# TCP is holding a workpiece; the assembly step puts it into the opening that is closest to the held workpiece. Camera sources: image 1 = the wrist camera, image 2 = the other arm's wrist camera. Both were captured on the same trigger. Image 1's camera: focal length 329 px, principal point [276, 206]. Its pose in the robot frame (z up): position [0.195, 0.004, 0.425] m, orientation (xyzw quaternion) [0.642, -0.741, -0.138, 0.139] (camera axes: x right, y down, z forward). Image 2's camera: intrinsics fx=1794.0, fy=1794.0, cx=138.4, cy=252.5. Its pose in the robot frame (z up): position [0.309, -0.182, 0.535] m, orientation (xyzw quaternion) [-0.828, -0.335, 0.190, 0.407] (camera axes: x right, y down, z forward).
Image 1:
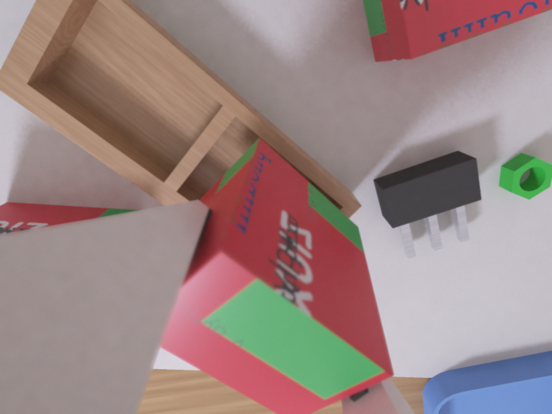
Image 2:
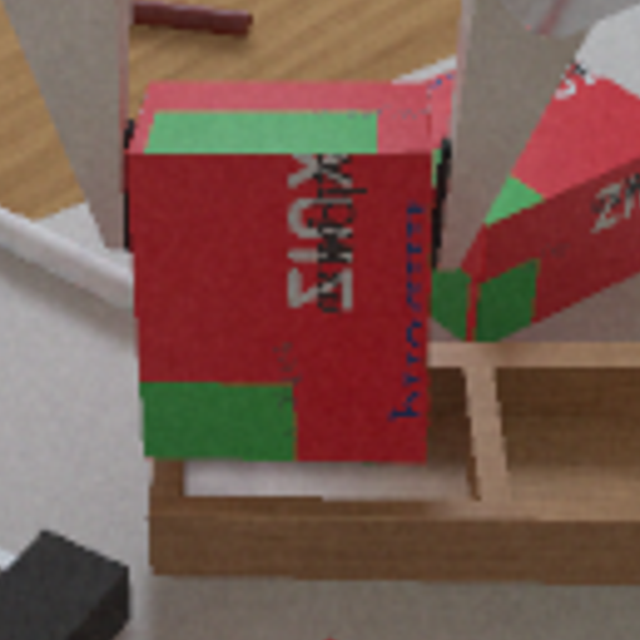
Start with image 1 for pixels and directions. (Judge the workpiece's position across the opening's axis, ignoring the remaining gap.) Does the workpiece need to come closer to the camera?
Yes.
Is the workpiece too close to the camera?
No.
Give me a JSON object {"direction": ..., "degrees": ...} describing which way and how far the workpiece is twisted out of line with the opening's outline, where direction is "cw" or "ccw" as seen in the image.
{"direction": "cw", "degrees": 3}
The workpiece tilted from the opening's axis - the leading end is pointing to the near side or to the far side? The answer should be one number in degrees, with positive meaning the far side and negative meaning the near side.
-9
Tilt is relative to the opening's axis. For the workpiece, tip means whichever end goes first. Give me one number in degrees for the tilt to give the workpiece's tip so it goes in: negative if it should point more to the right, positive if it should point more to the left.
+6°
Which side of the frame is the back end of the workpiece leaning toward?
Left
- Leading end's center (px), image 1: [280, 212]
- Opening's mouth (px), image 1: [261, 199]
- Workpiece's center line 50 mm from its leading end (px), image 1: [267, 320]
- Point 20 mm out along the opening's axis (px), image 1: [260, 221]
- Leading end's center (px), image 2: [287, 413]
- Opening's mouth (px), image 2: [327, 428]
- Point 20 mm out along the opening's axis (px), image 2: [329, 346]
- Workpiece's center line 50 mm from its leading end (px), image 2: [283, 165]
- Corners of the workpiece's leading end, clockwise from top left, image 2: [163, 367], [422, 370], [427, 465], [143, 459]
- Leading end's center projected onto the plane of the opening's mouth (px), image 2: [287, 436]
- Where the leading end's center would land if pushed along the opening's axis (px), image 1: [279, 206]
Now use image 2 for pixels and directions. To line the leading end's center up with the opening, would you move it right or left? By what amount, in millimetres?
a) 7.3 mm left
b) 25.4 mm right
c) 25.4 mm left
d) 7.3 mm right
d
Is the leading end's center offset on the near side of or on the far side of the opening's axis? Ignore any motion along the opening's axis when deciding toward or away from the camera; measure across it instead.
Near side
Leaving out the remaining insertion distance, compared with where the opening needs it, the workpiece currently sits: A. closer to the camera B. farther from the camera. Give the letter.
A
